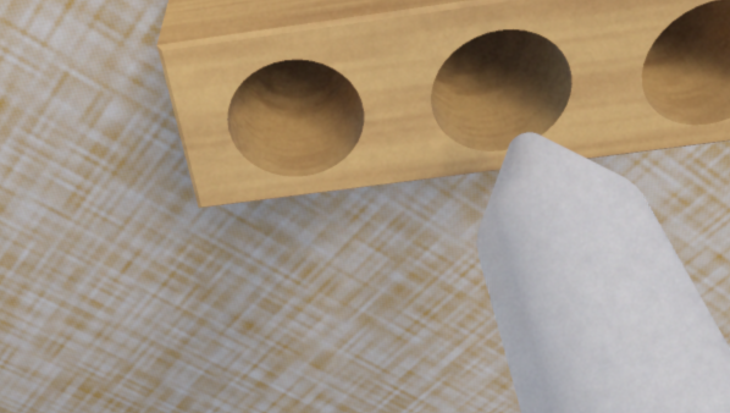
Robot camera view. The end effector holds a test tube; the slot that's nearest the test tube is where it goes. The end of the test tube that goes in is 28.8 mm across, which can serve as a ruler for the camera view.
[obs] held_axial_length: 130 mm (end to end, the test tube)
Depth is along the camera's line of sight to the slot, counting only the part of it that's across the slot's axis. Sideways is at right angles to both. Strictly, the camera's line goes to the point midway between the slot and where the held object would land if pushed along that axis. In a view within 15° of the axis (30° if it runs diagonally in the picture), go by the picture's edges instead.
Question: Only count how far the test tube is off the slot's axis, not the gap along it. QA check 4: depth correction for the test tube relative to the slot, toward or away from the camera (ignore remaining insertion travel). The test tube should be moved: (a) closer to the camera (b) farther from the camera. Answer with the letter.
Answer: a
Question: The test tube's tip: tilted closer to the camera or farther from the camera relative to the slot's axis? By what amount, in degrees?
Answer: closer, 1 degree
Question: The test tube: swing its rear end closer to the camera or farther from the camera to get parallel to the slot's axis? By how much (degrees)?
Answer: closer, 1 degree
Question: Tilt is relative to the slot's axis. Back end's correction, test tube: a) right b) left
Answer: a
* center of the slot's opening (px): (501, 92)
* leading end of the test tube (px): (527, 147)
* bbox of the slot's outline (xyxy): [431, 29, 571, 151]
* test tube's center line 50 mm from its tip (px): (606, 343)
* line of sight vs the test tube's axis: 38 degrees
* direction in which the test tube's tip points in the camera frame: [0.01, -0.56, 0.83]
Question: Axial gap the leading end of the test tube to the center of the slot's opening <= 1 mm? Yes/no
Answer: no
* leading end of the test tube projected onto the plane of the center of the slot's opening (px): (505, 100)
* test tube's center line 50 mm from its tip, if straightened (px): (614, 336)
